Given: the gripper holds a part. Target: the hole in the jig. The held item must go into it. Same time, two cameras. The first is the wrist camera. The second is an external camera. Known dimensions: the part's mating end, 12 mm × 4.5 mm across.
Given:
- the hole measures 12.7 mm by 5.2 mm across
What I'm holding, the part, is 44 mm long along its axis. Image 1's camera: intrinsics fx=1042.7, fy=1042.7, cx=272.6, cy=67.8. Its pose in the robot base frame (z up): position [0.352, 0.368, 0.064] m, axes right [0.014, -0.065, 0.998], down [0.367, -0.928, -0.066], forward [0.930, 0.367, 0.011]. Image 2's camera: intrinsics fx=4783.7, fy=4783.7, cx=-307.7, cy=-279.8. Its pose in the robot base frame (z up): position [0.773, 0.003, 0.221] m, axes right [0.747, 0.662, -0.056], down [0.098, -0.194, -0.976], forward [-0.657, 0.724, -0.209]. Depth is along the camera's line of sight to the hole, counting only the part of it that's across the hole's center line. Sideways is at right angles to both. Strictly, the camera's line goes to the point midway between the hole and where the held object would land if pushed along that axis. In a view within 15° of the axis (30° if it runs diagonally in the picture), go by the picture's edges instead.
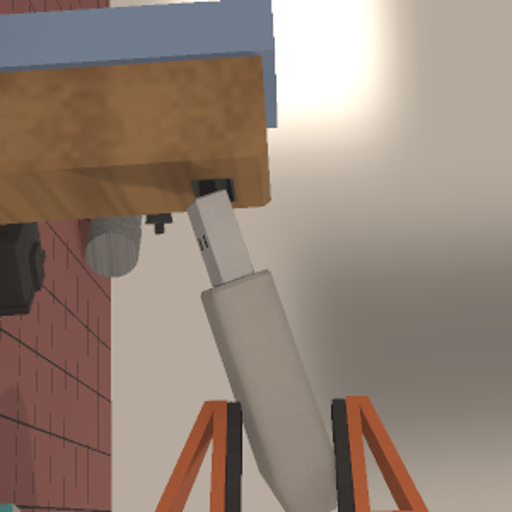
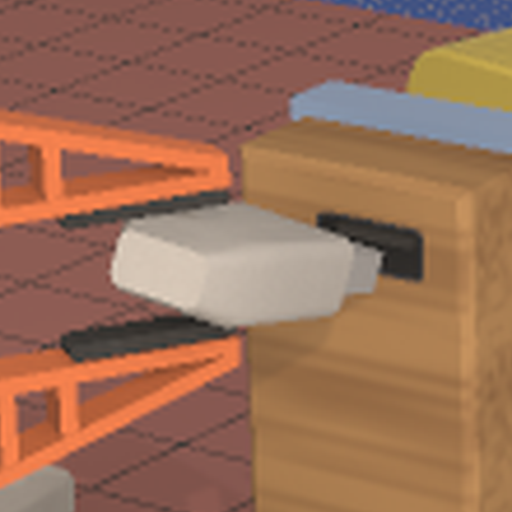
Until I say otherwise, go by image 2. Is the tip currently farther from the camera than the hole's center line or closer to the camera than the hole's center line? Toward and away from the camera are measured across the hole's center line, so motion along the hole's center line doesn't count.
farther
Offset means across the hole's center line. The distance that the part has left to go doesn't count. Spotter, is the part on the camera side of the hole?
No
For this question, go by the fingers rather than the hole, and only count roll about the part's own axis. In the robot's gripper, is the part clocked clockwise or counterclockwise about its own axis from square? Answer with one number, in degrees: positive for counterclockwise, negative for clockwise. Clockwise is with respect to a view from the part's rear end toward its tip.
-12
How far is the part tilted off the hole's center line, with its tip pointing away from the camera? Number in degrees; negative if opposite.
18
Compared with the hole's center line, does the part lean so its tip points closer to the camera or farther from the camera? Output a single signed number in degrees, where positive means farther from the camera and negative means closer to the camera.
18
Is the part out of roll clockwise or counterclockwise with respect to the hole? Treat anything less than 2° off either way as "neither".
clockwise
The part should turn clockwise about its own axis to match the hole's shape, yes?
no
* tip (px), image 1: (205, 198)
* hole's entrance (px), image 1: (214, 191)
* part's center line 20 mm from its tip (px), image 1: (252, 337)
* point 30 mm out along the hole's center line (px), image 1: (224, 408)
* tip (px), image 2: (328, 255)
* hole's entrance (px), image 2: (370, 246)
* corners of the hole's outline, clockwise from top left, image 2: (320, 213), (420, 233), (421, 280), (321, 259)
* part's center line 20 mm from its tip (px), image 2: (253, 261)
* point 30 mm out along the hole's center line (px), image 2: (205, 327)
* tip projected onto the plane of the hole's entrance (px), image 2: (339, 250)
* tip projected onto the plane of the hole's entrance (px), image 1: (204, 184)
